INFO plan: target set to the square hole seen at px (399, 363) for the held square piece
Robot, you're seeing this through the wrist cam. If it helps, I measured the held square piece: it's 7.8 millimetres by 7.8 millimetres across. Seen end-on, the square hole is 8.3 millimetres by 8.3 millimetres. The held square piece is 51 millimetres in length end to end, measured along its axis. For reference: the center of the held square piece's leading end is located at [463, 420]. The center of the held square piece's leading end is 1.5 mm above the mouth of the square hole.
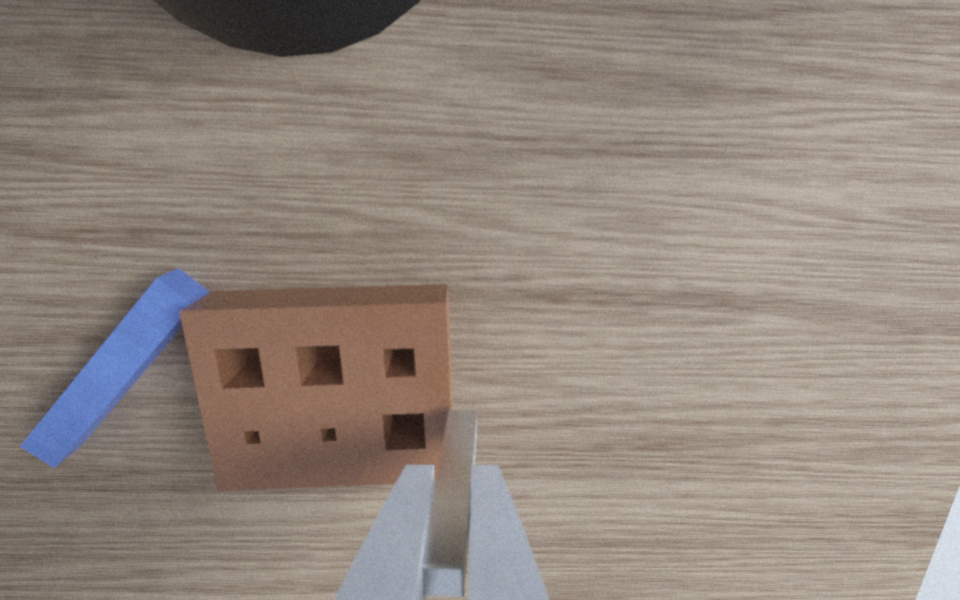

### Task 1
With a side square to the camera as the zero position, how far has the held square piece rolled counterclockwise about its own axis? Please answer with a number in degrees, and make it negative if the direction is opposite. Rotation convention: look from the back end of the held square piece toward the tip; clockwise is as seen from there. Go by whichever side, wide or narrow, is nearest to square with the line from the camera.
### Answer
7
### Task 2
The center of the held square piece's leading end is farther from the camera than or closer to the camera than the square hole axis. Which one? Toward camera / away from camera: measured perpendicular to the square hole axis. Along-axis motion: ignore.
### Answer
Farther
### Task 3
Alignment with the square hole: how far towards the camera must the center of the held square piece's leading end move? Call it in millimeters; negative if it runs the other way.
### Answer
14
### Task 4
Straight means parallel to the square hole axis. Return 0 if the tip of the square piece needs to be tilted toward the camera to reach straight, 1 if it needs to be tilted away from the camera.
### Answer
1
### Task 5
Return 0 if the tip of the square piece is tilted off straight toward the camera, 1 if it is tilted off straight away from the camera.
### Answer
0
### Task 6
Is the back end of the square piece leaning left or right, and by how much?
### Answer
Left, 4°
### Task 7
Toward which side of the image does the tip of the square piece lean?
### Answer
Right
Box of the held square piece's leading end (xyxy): [450, 409, 475, 431]
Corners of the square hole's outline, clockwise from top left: [382, 349], [413, 348], [415, 376], [384, 377]
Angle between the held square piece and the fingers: 3°
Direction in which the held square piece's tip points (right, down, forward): [0.04, -0.37, 0.93]
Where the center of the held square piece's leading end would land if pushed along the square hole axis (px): [463, 417]
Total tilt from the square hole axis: 6°
